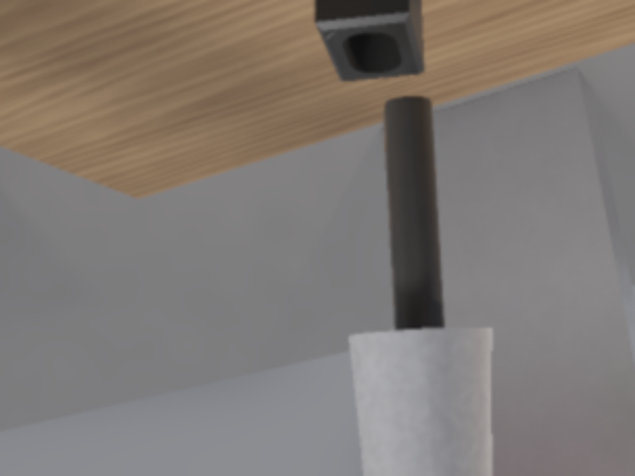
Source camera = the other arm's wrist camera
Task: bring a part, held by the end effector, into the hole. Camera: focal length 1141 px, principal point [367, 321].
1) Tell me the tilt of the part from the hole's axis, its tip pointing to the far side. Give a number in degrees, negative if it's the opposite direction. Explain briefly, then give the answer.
If it were straight, the part would be seen about 67° from end-on
It's seen about 77° from end-on
Its tail end leans 77 - 67 = 10° to the far side, so its tip points to the near side
Final answer: -10

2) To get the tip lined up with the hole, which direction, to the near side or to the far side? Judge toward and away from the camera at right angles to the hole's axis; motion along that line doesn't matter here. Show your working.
Tip at [407, 106], hole at [372, 53]
Gap along the axis ≈ 3.0 mm
Pushed straight in, it lands at [405, 66]
Its miss has a component of 14.5 px to the far side
Scale that way ≈ 6.26 px/mm
Offset = 14.5 / 6.26 = 2.3 mm
Final answer: Near side

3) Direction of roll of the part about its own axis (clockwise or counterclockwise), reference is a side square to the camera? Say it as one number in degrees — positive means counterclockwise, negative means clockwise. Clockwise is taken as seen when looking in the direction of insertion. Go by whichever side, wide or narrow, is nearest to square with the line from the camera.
-4

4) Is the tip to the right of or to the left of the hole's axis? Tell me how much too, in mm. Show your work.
Tip at [407, 106], hole at [372, 53]
Gap along the axis ≈ 3.0 mm
Pushed straight in, it lands at [405, 66]
Its miss has a component of 32.1 px right
Scale that way ≈ 14.15 px/mm
Offset = 32.1 / 14.15 = 2.3 mm
Final answer: 2.3 mm right

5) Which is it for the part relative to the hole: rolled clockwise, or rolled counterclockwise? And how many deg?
10 degrees clockwise
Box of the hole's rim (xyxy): [342, 31, 402, 73]
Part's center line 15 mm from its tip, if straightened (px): [415, 311]
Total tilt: 10 degrees
